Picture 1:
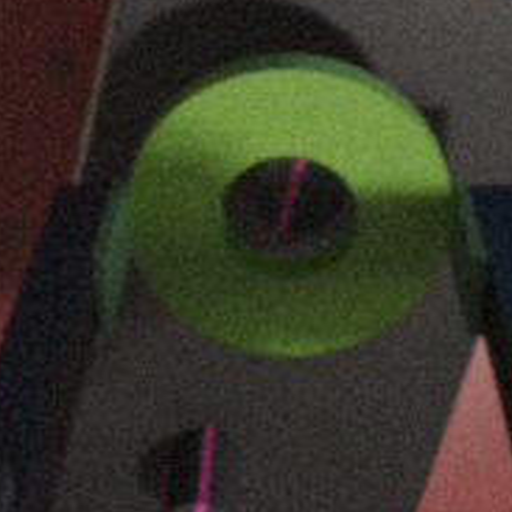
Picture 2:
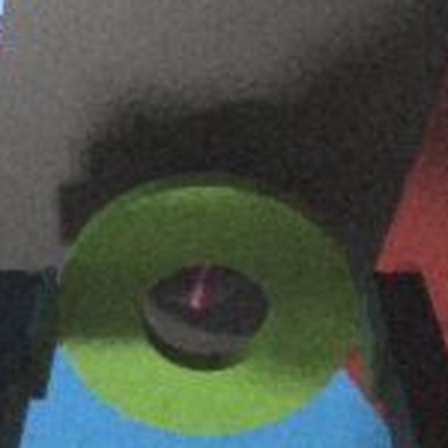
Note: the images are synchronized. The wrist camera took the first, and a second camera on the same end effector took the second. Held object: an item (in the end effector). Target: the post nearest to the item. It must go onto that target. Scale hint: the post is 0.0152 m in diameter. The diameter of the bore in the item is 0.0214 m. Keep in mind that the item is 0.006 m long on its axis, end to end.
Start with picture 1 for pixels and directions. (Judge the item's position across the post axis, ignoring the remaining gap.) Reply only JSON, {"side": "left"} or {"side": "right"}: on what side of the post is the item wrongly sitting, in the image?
{"side": "left"}
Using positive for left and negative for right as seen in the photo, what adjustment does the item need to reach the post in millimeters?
-1.6 mm
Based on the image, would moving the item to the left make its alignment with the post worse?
Yes
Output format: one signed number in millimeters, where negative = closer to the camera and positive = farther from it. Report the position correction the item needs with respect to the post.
2.9
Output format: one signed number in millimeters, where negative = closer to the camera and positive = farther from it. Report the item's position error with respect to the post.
-2.9
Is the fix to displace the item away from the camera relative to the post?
Yes
